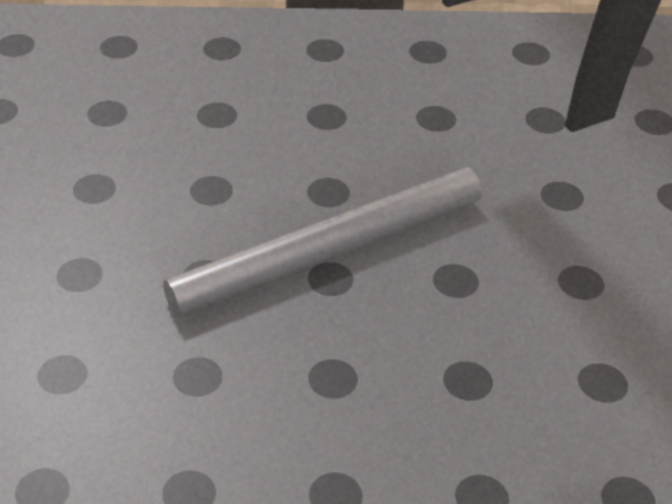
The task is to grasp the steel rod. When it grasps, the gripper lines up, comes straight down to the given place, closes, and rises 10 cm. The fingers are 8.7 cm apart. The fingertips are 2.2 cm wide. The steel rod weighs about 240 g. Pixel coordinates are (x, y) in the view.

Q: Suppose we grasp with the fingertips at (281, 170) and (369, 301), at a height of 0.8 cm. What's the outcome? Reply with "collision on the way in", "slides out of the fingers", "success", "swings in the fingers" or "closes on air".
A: success
